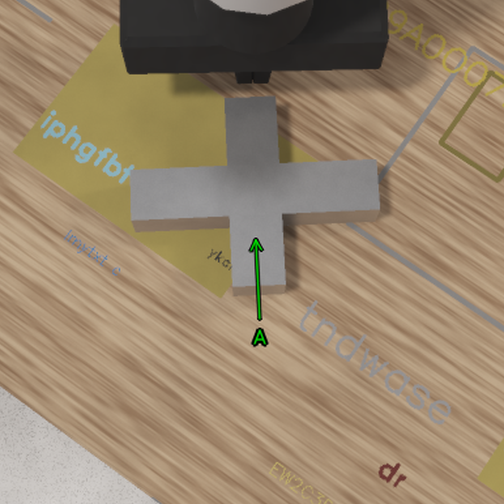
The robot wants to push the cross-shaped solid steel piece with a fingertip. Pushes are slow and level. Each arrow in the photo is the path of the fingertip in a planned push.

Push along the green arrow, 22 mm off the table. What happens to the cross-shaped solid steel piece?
It slides along with almost no turn.
